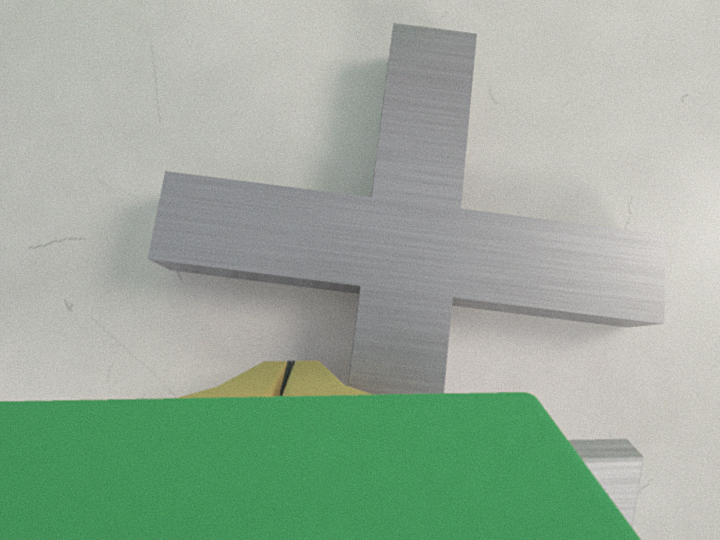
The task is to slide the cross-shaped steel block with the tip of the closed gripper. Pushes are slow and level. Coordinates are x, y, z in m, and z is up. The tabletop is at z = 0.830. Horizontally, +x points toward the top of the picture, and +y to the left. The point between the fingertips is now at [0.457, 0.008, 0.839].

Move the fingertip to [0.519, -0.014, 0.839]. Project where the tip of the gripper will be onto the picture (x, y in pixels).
[375, 154]

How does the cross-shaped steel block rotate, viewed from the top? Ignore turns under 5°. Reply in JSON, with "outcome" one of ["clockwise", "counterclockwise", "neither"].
{"outcome": "clockwise"}

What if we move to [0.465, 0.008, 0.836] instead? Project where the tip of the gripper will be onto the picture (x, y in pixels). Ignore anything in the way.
[294, 353]
